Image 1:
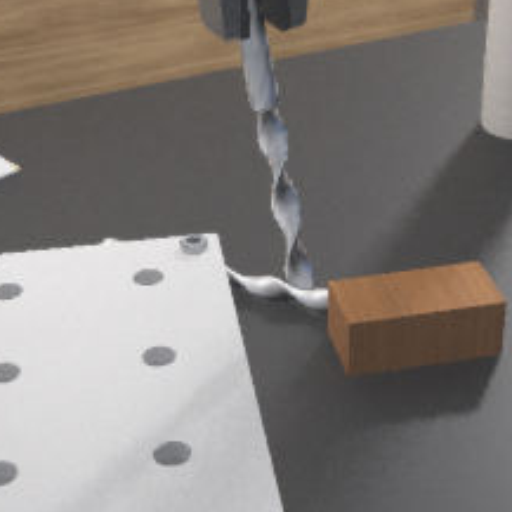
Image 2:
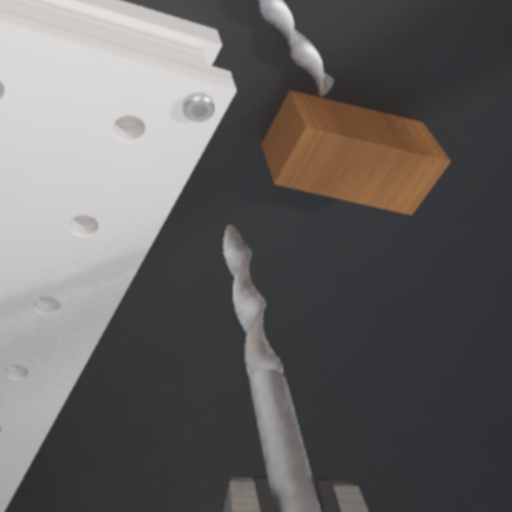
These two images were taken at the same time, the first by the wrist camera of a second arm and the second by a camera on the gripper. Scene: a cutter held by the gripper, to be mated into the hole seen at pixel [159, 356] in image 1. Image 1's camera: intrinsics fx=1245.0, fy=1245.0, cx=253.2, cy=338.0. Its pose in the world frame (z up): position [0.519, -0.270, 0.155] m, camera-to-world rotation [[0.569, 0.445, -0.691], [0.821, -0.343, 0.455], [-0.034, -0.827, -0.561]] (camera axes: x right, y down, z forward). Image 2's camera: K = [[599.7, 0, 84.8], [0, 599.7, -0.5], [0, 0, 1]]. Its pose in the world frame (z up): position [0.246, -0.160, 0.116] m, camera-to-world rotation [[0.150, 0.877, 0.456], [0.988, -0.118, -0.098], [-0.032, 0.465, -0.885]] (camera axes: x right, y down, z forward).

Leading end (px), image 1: (301, 286)
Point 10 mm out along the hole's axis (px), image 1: (154, 311)
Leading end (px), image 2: (234, 235)
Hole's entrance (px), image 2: (83, 226)
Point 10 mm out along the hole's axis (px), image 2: (82, 264)
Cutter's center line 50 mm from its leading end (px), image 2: (288, 473)
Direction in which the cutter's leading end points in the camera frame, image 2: [0.10, -0.24, 0.97]
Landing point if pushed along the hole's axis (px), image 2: (230, 220)
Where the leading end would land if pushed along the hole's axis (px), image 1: (302, 304)

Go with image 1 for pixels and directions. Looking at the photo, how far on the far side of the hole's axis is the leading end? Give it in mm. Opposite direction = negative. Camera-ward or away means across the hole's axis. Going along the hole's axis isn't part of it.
15.4

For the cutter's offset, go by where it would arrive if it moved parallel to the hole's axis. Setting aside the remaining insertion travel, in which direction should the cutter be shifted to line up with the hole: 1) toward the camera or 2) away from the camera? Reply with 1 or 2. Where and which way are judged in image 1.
1

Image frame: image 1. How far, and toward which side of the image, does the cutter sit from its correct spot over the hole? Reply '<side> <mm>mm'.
right 27.9mm

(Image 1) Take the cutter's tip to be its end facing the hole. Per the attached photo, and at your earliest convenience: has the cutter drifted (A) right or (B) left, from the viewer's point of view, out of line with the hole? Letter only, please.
A

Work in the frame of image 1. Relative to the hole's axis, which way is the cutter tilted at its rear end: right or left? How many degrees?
Left, 9.0°

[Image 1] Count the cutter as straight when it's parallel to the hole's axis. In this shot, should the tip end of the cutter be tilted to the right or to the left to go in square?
It should be tilted to the left.

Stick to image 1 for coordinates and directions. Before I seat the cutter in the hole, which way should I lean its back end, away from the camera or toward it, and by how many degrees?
Toward the camera, by 11.2 degrees.

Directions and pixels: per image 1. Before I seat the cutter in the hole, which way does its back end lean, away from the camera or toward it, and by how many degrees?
Away from the camera, by 11.2 degrees.
